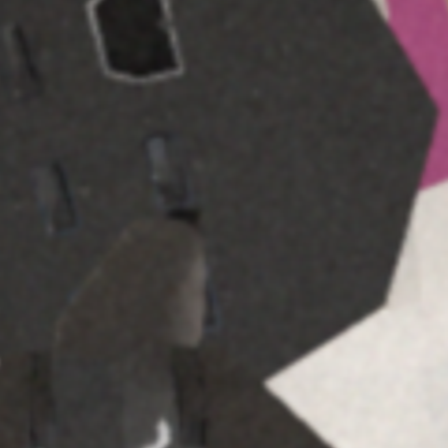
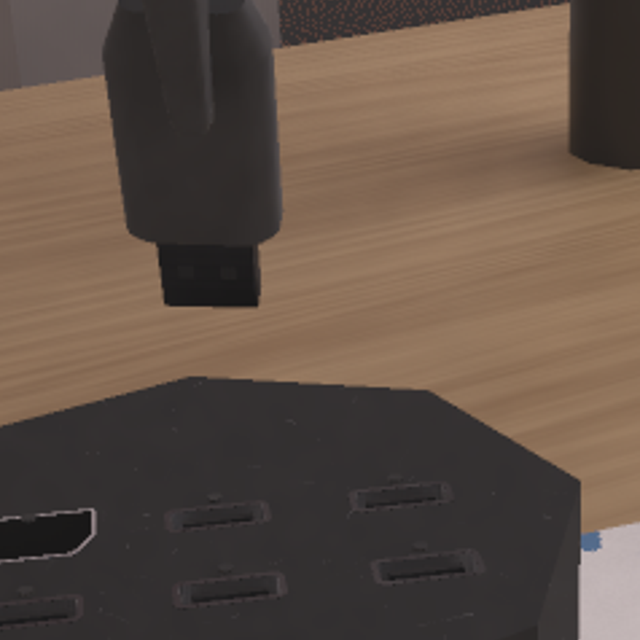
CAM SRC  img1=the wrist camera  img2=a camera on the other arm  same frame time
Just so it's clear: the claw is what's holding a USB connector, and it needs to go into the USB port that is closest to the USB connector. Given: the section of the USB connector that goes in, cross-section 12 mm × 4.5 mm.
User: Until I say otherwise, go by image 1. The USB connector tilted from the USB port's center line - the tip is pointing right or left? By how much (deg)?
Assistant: 18.6 degrees right
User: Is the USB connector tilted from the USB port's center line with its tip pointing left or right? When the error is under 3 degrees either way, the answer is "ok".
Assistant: Right
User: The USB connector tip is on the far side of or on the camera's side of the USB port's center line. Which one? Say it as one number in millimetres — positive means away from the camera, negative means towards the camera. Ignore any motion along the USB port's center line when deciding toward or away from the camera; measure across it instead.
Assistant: 2.1
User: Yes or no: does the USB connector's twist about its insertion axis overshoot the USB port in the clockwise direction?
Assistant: Yes
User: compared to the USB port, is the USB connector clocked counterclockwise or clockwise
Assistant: clockwise
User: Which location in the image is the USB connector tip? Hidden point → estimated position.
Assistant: (186, 247)
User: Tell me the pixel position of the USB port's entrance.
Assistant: (168, 171)
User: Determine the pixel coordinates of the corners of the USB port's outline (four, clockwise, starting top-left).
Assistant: (146, 140), (174, 134), (189, 200), (162, 206)
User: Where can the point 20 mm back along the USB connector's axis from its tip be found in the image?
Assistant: (148, 312)
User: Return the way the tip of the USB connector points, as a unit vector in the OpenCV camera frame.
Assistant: [0.31, -0.52, 0.80]
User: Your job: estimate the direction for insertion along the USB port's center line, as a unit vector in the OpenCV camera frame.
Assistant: [-0.01, -0.49, 0.87]
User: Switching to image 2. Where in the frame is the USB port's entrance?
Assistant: (217, 516)
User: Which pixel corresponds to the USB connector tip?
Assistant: (213, 297)
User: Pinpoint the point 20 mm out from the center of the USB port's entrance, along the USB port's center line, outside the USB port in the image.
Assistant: (204, 380)
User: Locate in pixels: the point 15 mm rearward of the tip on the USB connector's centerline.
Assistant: (203, 200)
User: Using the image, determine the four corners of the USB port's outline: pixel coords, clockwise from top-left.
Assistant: (170, 513), (261, 503), (265, 519), (172, 530)
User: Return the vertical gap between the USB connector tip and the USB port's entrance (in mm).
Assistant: 31.3
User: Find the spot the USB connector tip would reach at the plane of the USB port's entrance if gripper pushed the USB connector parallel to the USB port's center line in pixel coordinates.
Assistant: (232, 514)
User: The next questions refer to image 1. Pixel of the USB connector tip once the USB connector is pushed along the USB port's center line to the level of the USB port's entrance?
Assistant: (171, 181)
